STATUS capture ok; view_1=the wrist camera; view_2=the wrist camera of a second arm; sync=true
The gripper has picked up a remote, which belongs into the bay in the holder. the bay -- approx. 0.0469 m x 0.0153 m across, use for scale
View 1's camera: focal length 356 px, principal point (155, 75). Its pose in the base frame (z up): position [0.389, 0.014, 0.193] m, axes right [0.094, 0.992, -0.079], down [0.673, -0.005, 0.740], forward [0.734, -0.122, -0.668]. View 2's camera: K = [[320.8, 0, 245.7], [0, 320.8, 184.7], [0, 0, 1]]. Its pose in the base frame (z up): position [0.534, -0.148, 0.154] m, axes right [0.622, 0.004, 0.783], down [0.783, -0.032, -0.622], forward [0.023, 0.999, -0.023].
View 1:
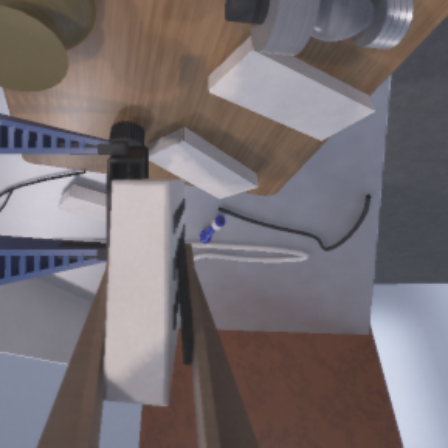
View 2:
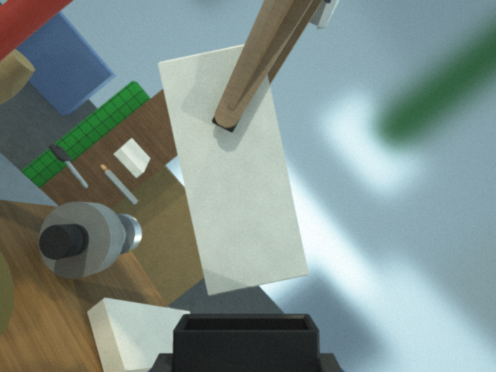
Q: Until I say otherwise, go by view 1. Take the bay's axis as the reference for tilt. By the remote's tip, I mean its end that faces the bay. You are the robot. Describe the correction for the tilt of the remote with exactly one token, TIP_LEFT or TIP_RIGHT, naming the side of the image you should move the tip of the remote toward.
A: TIP_LEFT
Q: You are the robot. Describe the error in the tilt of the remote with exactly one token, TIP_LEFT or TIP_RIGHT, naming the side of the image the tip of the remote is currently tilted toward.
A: TIP_RIGHT
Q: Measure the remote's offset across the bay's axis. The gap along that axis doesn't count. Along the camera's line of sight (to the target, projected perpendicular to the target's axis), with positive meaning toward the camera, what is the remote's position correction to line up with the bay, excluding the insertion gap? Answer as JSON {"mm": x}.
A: {"mm": 4.1}
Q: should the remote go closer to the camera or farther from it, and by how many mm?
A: closer to the camera, 4.1 mm
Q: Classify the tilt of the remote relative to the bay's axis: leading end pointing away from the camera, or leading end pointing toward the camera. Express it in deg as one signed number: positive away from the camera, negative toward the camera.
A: 12
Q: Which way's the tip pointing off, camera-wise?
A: Away from the camera.
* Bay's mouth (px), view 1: (125, 207)
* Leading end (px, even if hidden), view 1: (170, 225)
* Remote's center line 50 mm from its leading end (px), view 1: (161, 242)
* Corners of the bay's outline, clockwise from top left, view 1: (111, 164), (139, 164), (139, 252), (111, 252)
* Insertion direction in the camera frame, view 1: [0.00, 0.07, 1.00]
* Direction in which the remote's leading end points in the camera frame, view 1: [0.12, 0.27, 0.96]
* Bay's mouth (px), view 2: (246, 322)
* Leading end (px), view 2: (258, 281)
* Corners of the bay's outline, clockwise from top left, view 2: (189, 315), (303, 315), (310, 329), (181, 329)
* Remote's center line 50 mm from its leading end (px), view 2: (236, 176)
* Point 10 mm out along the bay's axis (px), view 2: (246, 295)
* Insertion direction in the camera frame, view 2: [0.00, 1.00, -0.09]
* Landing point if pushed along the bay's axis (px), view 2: (258, 304)
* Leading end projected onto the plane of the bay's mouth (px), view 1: (170, 218)
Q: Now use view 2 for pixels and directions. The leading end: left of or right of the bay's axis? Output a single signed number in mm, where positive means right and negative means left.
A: 5.2
